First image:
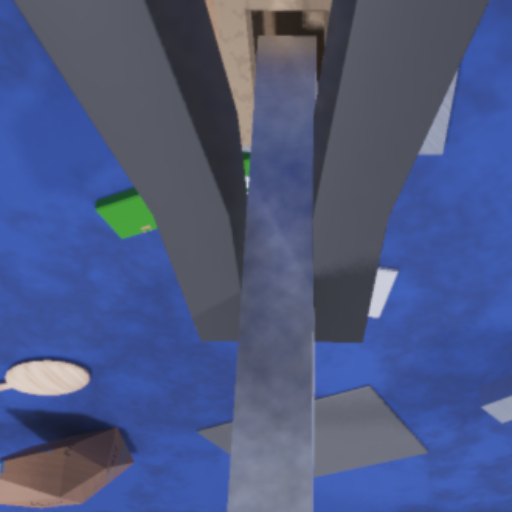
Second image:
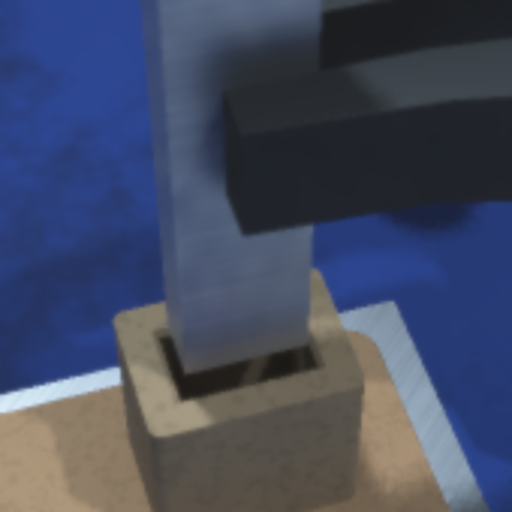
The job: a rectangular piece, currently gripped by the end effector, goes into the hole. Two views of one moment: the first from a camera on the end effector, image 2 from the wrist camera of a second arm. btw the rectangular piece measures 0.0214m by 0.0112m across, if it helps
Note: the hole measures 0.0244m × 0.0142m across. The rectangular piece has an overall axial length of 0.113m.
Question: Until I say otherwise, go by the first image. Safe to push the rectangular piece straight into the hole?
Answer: Yes. It's lined up and straight, so guide it straight in.

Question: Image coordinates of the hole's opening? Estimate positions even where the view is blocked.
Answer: (290, 72)

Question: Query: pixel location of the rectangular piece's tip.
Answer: (289, 86)

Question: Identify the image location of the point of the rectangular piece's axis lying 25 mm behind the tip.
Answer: (286, 175)

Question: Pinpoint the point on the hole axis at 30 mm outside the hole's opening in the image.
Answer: (286, 178)

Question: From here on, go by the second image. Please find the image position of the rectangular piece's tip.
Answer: (237, 334)

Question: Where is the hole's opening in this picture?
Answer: (238, 349)

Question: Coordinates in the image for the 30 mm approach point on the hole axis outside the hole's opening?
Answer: (235, 231)

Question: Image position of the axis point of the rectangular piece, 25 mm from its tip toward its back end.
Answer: (235, 235)

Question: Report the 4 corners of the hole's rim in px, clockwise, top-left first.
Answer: (157, 334), (293, 302), (318, 364), (180, 398)

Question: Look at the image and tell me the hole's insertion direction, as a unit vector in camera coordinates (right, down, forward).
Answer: [-0.04, 0.55, 0.83]

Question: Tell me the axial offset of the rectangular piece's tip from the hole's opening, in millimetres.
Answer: 4

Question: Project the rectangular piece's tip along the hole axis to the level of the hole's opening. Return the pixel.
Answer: (238, 349)

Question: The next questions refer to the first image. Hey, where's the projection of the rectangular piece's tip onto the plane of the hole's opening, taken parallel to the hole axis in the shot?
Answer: (290, 72)
